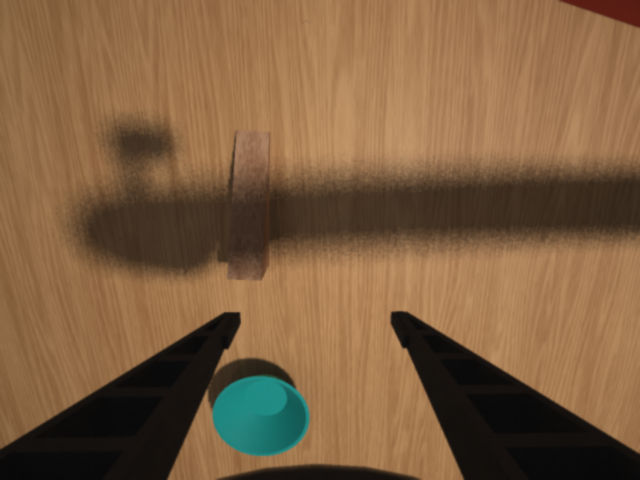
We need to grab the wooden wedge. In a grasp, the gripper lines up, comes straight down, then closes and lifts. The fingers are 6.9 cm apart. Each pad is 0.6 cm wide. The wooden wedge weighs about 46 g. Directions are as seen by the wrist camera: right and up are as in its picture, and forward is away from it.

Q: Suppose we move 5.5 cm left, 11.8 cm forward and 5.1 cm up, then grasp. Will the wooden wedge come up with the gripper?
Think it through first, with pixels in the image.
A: Open fingertips: (213, 222) and (293, 222)
Their height above the table: 1.7 cm
Way in: clear.
The fingers overlap it by 1.3 cm from their tips.
Width at the pads: 2.7 cm
Once gripped, the pads press on it head-on.
Weight: about 46 g
Center of mass: (251, 222), 0.2 cm horizontally from the middle of where it's gripped
The pads can hold that.
Answer: Yes.

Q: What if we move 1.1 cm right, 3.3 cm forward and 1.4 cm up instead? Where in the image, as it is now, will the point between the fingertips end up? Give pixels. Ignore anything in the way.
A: (335, 278)

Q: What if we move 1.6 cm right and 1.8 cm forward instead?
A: (347, 308)

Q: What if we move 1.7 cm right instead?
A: (353, 317)

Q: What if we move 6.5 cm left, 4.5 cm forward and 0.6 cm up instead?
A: (211, 288)

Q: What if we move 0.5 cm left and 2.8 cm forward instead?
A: (307, 304)

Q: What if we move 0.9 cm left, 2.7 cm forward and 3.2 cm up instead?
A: (300, 246)

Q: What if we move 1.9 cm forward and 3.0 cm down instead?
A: (316, 364)

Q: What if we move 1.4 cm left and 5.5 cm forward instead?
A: (295, 295)
